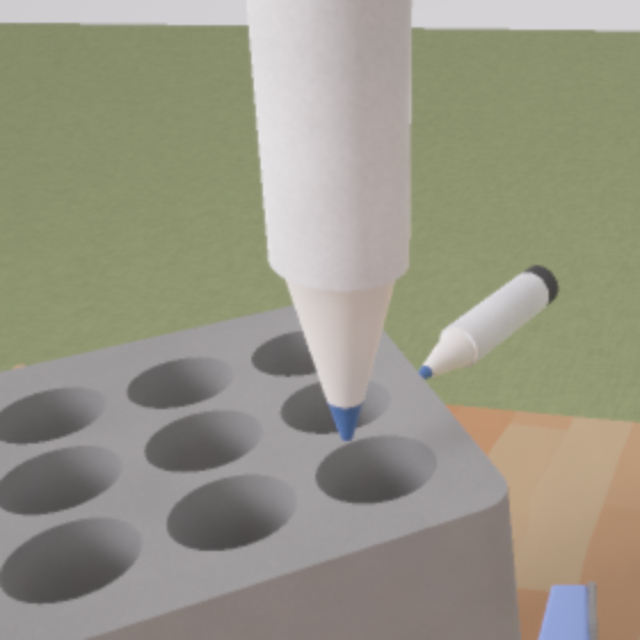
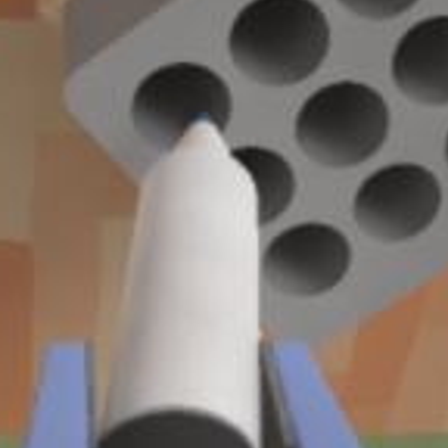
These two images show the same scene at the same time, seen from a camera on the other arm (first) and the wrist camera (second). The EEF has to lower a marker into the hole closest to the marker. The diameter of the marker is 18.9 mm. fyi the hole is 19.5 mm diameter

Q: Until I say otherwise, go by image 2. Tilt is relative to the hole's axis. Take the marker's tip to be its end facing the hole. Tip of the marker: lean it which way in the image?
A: Left
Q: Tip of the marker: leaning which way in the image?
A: Right
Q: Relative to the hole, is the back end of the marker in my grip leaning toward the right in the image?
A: No
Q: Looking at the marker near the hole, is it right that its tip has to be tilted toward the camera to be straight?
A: Yes
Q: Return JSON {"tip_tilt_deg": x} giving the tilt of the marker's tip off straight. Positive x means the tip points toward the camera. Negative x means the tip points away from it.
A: {"tip_tilt_deg": -2.7}
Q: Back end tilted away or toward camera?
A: toward
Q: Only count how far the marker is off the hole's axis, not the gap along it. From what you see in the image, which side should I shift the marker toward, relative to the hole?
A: The left
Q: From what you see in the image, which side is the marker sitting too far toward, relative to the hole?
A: The right
